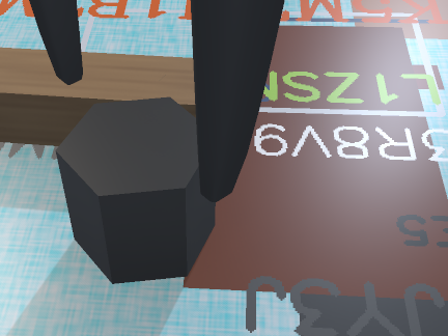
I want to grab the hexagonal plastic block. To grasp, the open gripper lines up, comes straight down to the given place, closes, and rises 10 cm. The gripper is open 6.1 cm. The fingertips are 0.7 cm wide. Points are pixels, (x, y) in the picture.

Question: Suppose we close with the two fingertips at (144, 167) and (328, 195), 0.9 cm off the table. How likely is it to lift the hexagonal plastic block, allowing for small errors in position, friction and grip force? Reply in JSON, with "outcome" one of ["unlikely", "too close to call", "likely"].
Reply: {"outcome": "unlikely"}
